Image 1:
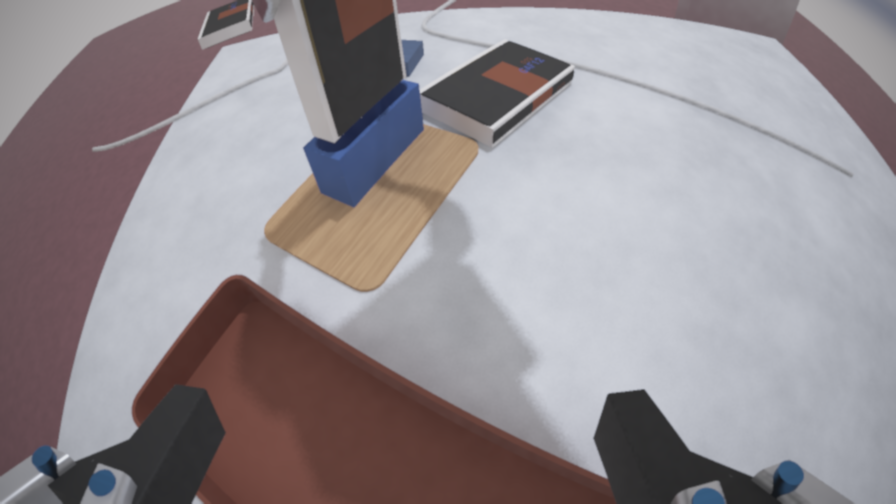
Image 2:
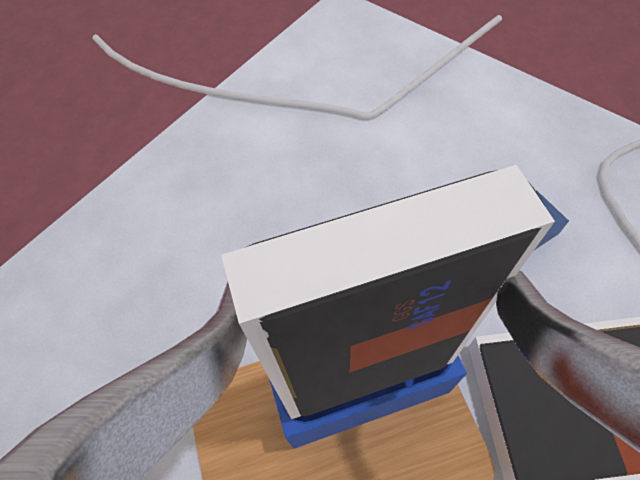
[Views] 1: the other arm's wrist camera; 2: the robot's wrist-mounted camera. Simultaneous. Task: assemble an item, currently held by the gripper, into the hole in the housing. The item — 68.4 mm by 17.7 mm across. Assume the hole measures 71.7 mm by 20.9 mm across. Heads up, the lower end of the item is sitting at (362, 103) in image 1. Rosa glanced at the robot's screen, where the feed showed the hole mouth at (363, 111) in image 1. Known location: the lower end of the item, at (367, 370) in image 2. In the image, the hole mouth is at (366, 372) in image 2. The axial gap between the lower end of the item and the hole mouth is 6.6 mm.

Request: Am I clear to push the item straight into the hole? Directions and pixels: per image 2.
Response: Yes. It's lined up and straight, so push it straight in.

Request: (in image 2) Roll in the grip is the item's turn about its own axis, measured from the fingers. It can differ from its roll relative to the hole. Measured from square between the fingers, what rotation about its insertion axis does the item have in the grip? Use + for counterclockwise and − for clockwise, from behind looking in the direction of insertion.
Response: 17.4°

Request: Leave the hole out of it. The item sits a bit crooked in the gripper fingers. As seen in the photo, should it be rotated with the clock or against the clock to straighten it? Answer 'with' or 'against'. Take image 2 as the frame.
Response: with

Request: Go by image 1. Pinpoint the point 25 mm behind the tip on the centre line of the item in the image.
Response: (354, 65)

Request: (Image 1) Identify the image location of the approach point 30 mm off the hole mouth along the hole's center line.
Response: (353, 68)

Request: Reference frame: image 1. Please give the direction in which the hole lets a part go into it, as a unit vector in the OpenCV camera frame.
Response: [0.04, 0.56, 0.83]

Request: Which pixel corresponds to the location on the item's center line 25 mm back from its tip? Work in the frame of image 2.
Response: (370, 352)

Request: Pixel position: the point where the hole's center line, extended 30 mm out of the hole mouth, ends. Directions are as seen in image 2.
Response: (370, 352)

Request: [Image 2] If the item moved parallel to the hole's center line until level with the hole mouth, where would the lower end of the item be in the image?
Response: (367, 374)

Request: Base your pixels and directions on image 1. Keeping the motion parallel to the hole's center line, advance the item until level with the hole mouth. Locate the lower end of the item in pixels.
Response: (364, 112)
